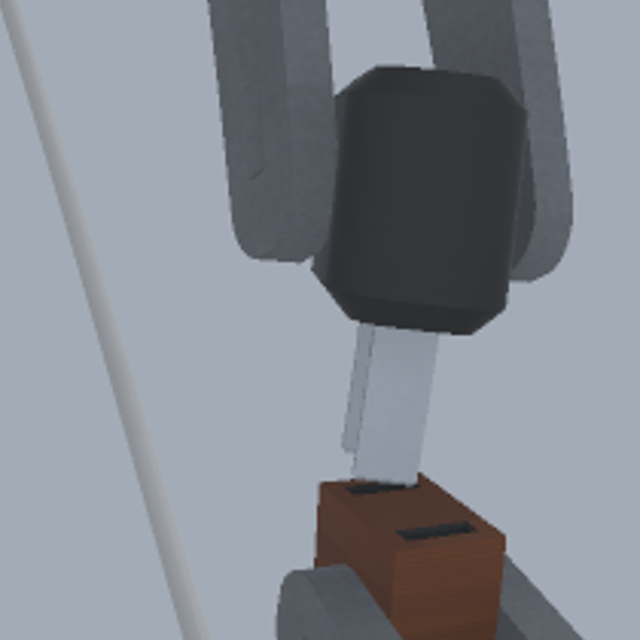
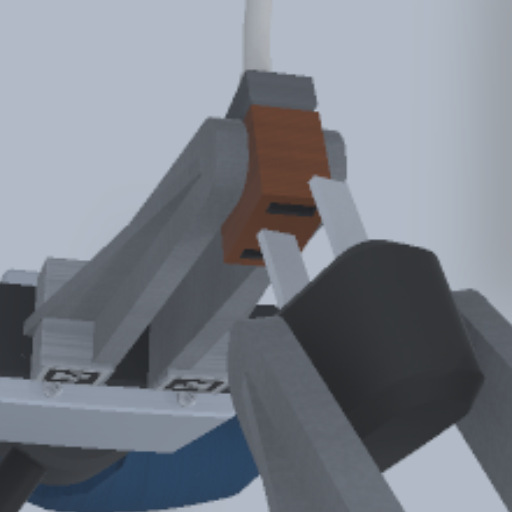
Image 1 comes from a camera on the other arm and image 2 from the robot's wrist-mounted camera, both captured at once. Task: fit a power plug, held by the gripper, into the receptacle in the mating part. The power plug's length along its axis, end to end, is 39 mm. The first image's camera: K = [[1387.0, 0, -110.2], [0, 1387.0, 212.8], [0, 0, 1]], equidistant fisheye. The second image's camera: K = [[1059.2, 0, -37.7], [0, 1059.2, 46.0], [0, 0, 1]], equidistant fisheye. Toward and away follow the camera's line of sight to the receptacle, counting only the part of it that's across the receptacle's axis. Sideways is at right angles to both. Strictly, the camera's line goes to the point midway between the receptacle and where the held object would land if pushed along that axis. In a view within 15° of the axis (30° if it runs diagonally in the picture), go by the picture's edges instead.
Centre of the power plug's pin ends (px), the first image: (376, 467)
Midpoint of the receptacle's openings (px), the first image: (408, 508)
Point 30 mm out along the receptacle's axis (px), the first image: (422, 195)
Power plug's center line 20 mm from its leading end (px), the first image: (404, 271)
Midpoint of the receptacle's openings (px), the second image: (277, 233)
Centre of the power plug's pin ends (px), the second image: (300, 207)
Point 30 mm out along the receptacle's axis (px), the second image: (297, 415)
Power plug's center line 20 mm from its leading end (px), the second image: (339, 324)
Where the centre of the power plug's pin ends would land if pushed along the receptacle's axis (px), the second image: (299, 200)
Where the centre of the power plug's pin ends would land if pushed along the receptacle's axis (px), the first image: (376, 479)

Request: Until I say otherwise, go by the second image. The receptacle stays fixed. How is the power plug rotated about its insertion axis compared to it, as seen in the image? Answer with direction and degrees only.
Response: clockwise 18 degrees

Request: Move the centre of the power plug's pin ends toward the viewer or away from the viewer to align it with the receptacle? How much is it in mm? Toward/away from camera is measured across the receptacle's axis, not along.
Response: Away, 7.9 mm

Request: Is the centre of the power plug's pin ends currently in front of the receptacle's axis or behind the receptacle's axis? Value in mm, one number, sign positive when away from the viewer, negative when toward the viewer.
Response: -7.9

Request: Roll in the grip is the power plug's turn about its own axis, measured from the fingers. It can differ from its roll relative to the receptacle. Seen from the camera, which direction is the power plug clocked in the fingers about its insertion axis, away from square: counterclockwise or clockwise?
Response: clockwise

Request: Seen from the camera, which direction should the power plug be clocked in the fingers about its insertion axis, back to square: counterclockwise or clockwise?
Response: counterclockwise

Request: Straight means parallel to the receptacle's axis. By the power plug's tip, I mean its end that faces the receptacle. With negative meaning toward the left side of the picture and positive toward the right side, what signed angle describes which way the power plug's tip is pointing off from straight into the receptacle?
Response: -9°
